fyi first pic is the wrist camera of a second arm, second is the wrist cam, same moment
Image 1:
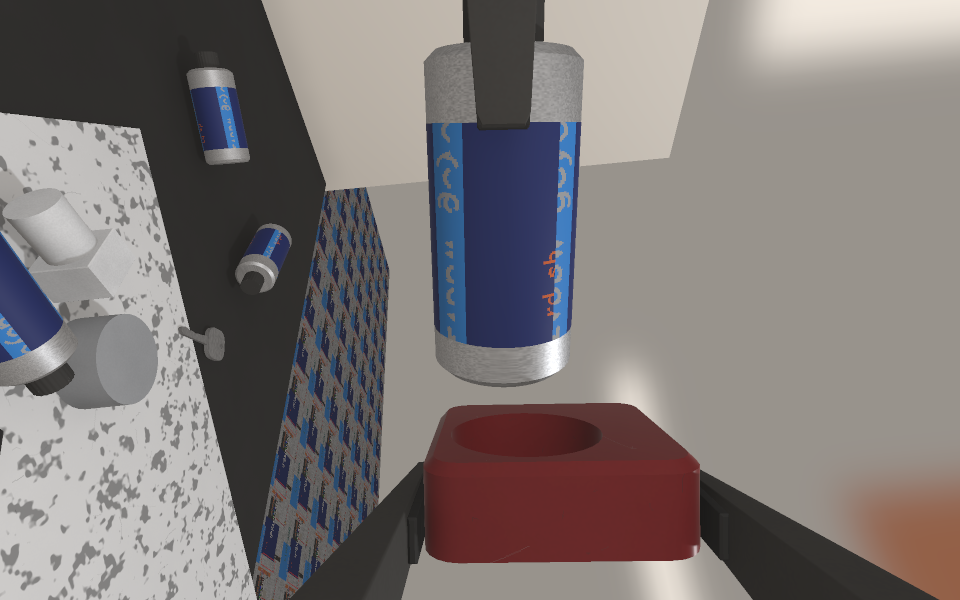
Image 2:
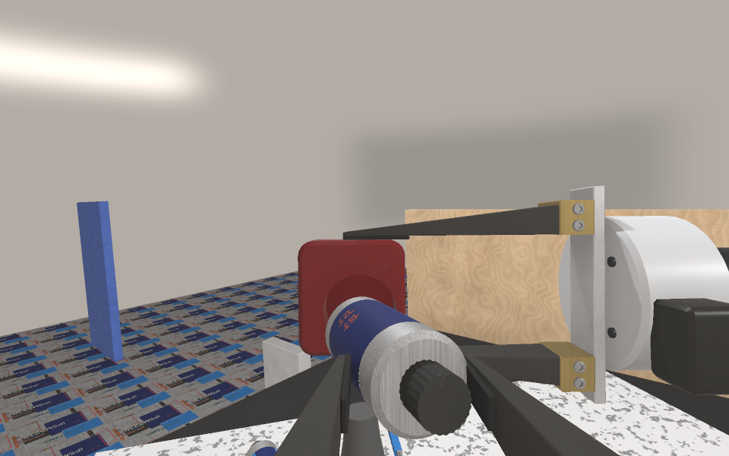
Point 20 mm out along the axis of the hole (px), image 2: [359, 321]
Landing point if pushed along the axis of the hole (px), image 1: [503, 432]
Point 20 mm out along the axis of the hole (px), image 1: [524, 347]
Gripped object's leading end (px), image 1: [502, 359]
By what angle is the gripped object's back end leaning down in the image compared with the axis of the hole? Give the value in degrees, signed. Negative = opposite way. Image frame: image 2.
-1
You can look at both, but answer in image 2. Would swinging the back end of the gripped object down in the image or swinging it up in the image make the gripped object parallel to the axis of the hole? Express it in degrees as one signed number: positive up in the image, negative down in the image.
-1
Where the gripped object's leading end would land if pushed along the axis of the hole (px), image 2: [359, 321]
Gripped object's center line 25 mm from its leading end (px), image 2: [377, 346]
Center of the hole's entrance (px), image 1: [525, 431]
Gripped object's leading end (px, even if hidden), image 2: [359, 331]
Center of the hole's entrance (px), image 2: [359, 310]
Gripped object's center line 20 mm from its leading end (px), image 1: [502, 278]
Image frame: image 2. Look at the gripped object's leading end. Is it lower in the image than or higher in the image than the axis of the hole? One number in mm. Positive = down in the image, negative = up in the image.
5.2
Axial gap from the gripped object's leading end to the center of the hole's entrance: 17.2 mm
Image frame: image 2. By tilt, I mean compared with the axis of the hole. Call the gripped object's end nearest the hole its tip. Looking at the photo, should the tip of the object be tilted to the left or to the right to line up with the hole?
To the right.
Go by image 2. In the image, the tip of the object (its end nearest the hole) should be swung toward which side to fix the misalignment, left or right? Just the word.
right
